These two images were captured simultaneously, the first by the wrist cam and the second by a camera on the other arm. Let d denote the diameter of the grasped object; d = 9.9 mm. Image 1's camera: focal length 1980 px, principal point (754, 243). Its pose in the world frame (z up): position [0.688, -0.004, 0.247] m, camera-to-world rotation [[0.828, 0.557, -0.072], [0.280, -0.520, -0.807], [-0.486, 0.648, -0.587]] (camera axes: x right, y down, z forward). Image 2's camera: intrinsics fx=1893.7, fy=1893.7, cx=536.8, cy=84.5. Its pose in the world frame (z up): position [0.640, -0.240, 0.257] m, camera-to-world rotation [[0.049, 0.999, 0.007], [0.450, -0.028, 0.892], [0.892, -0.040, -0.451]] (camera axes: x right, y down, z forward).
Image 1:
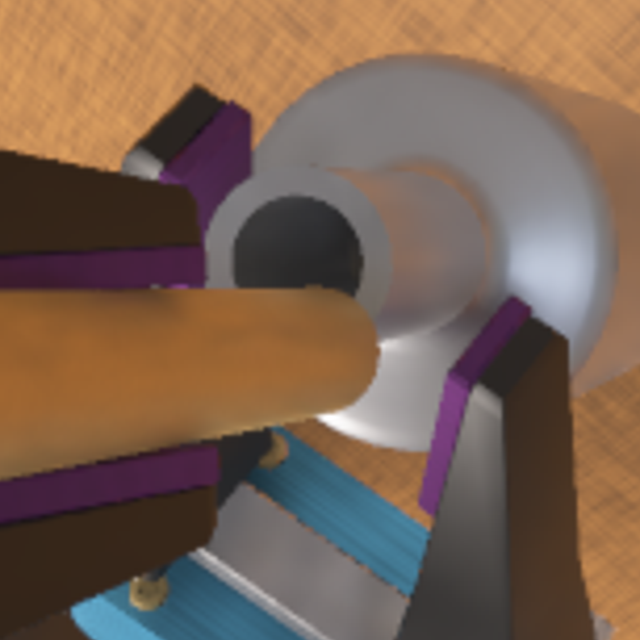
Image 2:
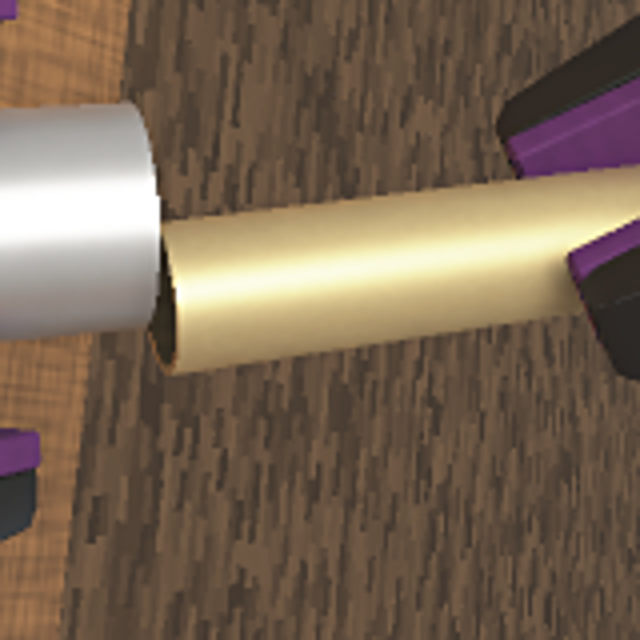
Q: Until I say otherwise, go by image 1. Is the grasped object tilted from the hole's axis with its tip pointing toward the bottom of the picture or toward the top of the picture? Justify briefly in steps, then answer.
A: Tip at (317, 351)
30 mm back along its center line: (152, 368)
If it were straight, that would be at (164, 387)
The difference has a component of 20.1 px toward the top of the picture
At about 16.05 px/mm, that's 20.1 / 16.05 = 1.3 mm
Its rear end leans asin(1.3 / 30) = 2° that way, so its tip points toward the bottom of the picture
So: down
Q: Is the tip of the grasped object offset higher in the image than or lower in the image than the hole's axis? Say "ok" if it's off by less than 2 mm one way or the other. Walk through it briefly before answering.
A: Tip at (317, 351), hole at (297, 262)
Gap along the axis ≈ 0.4 mm
Pushed straight in, it lands at (319, 351)
Its miss has a component of 90.7 px toward the bottom of the picture
Scale that way ≈ 12.89 px/mm
Offset = 90.7 / 12.89 = 7.0 mm
So: lower
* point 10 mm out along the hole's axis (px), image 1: (251, 267)
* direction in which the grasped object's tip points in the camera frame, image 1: [0.12, 0.02, 0.99]
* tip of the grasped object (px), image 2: (159, 299)
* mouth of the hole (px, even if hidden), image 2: (135, 215)
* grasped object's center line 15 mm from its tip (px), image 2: (377, 269)
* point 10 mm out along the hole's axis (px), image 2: (280, 204)
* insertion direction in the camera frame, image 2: [-0.92, 0.05, -0.39]
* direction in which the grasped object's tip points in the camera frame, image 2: [-0.91, 0.09, -0.41]
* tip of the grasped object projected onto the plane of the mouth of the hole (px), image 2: (153, 299)
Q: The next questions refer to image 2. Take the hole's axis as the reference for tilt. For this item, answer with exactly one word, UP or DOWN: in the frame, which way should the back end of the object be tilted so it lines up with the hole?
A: DOWN
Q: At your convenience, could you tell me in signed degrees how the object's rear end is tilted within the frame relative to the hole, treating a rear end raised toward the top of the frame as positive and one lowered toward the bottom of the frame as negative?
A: +3°
